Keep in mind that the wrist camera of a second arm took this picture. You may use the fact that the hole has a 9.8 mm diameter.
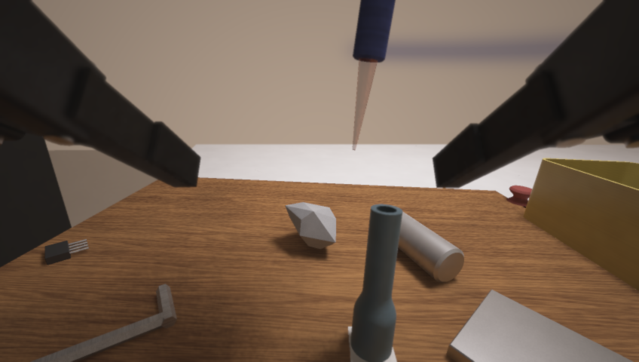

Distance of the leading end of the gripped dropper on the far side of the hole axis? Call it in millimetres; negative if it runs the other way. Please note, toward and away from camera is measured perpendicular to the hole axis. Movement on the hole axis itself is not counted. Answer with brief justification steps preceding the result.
Tip at (353, 149), hole at (386, 209)
Gap along the axis ≈ 25.4 mm
Pushed straight in, it lands at (350, 194)
Its miss has a component of 10.5 px away from the camera
Scale that way ≈ 0.57 px/mm
Offset = 10.5 / 0.57 = 18.4 mm
So: 18.4

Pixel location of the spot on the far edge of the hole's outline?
(386, 206)

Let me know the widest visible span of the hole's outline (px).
21 px

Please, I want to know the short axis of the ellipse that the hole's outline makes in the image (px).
6 px

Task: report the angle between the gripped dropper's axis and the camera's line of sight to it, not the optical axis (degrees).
81°

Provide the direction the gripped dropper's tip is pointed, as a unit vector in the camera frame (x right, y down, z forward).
[-0.12, 0.95, 0.29]

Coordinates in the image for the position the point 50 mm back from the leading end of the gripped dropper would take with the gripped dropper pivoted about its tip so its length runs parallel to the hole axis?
(361, 49)

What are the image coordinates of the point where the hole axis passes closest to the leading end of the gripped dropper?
(392, 157)
